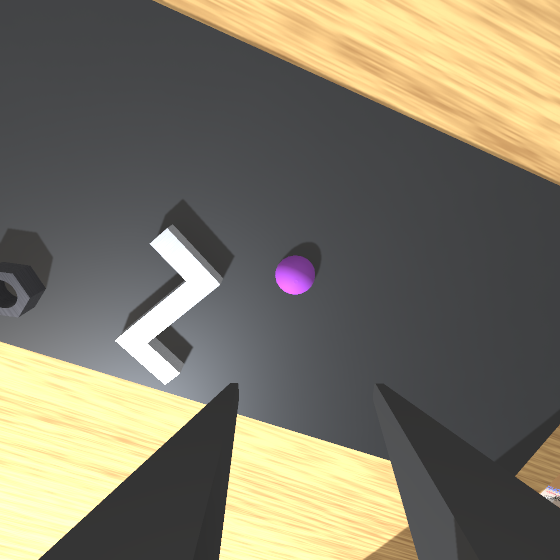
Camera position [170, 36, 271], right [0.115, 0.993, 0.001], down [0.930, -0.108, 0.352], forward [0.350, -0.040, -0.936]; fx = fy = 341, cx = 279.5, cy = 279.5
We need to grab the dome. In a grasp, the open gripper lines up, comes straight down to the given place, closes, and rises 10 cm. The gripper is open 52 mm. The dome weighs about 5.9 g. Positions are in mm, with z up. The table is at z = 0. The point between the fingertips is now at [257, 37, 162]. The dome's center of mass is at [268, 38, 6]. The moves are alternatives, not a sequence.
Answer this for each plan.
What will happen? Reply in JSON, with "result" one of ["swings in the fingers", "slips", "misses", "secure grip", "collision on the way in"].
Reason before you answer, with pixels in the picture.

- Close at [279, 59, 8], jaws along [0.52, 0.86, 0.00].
Open fingertips: [293, 275] and [349, 299]
Their height above the table: 8 mm
Way in: a finger hits the dome at [293, 280].
Answer: {"result": "collision on the way in"}

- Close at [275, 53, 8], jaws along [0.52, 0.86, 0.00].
Open fingertips: [285, 271] and [341, 295]
Their height above the table: 8 mm
Way in: a finger hits the dome at [285, 273].
Answer: {"result": "collision on the way in"}
